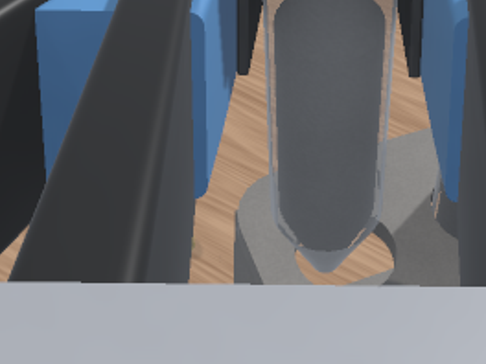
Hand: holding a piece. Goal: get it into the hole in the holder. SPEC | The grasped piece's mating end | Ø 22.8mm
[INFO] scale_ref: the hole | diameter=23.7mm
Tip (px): (325, 261)
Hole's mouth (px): (345, 250)
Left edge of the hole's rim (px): (294, 244)
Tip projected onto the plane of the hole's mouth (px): (322, 288)

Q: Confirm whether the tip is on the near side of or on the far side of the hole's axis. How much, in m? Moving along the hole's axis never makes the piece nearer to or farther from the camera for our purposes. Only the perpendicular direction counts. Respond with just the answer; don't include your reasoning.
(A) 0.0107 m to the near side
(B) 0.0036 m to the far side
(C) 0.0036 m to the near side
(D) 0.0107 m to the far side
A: A

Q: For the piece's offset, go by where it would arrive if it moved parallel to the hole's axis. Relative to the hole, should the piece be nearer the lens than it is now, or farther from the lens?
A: Farther

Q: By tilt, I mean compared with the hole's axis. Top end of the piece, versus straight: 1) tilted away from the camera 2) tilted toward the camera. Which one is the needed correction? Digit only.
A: 1

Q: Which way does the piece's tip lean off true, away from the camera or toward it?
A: Away

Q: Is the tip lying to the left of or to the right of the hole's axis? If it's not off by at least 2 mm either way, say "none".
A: Left

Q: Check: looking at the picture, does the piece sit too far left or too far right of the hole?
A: Too far left

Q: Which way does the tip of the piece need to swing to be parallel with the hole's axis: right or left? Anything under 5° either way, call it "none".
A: none

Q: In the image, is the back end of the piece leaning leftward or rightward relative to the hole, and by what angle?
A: Leftward, 2°
